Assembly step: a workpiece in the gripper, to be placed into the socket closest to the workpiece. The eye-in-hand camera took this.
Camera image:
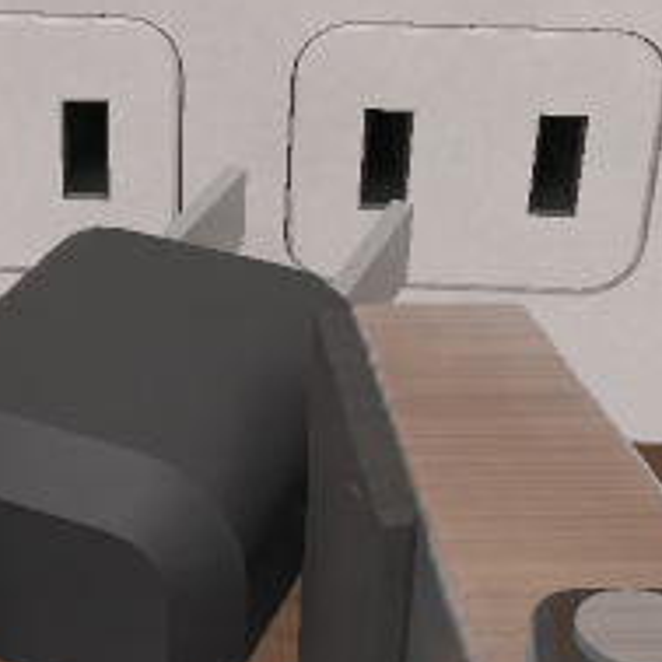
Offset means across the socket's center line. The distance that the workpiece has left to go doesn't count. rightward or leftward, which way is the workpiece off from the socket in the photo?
leftward
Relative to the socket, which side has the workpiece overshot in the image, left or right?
Left
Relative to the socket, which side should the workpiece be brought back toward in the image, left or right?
Right
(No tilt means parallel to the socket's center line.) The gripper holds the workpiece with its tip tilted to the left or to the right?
The tip is tilted to the right.
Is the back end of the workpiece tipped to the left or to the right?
left
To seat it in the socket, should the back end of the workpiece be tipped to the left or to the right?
right
